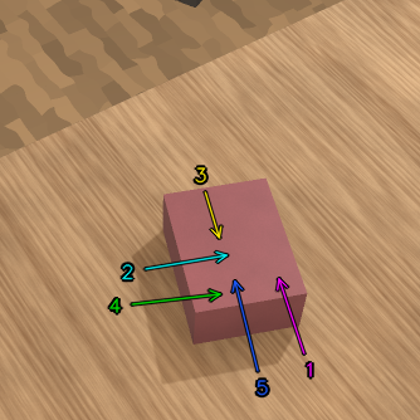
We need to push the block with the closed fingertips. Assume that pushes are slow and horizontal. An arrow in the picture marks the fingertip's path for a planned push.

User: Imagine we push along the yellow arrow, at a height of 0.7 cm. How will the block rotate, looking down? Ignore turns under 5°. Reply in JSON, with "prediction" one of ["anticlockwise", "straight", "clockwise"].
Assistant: {"prediction": "straight"}
